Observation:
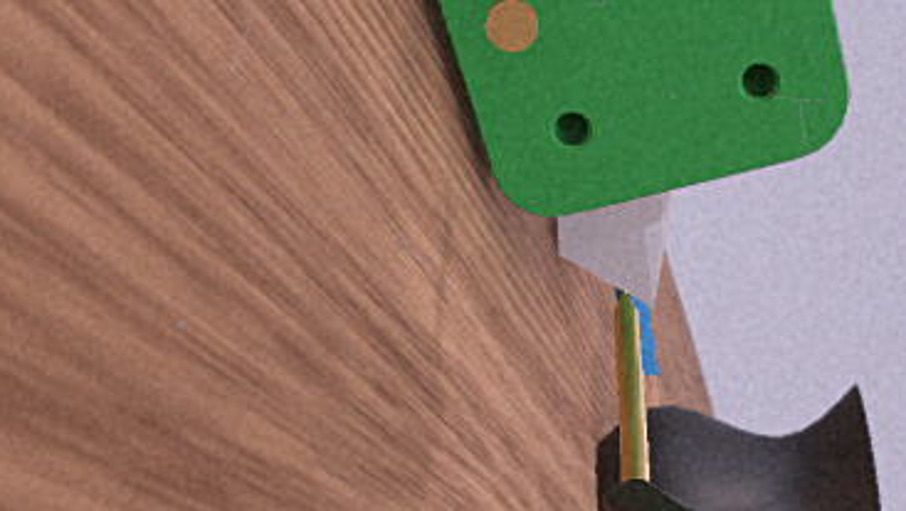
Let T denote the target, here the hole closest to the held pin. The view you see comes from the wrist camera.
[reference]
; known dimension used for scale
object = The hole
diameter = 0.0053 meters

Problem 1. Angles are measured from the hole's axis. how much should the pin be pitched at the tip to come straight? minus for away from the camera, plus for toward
-5°

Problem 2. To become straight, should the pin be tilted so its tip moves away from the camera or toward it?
It should be tilted so its tip moves away from the camera.

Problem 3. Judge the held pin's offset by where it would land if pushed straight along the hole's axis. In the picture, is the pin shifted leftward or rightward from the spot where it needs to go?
It's shifted rightward.

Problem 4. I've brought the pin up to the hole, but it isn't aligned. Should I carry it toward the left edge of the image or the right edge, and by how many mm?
The left edge, 6.1 mm
